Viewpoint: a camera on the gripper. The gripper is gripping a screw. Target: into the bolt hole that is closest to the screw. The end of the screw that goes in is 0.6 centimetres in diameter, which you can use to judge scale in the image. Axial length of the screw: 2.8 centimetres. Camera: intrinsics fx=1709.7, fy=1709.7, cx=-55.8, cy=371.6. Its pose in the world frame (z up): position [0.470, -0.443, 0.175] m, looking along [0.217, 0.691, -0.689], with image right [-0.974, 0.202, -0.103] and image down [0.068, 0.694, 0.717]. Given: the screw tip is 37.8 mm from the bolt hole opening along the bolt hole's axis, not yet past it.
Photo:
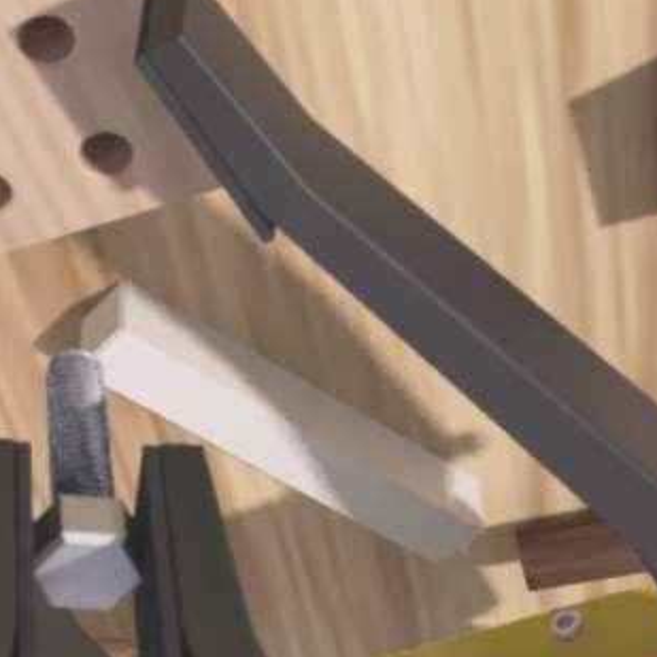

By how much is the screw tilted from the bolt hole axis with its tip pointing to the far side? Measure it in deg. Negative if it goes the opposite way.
+6
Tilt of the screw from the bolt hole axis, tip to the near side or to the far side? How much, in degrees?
far side, 6°
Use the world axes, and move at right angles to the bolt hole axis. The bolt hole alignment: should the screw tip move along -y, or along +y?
+y
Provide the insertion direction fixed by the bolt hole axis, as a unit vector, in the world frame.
[0.00, 0.00, -1.00]
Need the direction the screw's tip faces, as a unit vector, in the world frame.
[0.10, 0.09, -0.99]
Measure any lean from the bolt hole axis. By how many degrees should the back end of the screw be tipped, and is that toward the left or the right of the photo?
5°, toward the left.
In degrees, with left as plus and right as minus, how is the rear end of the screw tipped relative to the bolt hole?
-5°
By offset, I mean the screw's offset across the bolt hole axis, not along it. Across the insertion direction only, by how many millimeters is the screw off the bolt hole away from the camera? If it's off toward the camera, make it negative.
-2.9 mm
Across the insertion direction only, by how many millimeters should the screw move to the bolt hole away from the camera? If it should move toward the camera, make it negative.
+2.9 mm
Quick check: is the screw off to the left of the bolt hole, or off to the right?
It's off to the left.
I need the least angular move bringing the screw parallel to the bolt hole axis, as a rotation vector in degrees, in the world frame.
[-5, 6, 0]
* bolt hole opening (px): (106,156)
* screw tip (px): (74,370)
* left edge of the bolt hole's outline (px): (78,154)
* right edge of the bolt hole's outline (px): (133,157)
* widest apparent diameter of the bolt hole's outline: 55 px
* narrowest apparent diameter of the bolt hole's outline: 43 px
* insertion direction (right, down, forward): [0.10, -0.72, 0.69]
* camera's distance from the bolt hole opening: 20.1 cm
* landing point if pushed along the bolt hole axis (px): (91,135)
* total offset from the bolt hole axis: 0.35 cm
